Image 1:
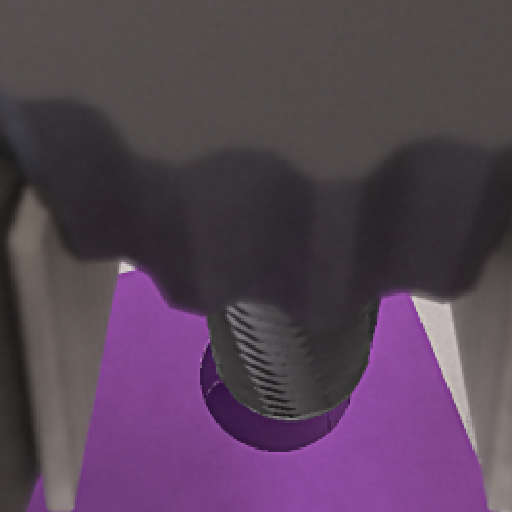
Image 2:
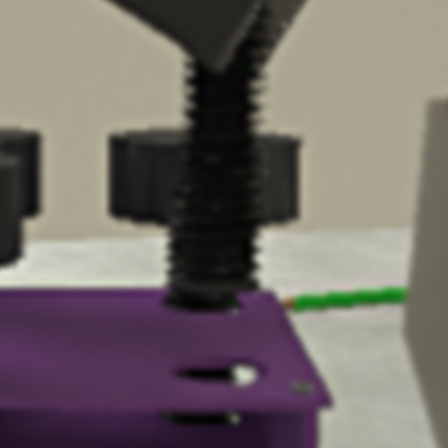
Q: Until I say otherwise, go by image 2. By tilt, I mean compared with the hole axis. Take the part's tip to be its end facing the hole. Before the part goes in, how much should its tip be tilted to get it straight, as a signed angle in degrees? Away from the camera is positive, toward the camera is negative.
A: +4°
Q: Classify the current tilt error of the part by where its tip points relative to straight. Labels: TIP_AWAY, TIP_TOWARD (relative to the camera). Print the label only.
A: TIP_TOWARD
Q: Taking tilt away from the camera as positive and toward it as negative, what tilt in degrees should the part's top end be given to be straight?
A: -4°
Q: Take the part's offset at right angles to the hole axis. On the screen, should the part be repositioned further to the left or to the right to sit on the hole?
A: It should be repositioned further to the right.
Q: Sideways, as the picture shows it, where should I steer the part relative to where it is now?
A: Further right
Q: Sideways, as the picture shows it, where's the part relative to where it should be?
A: Too far left
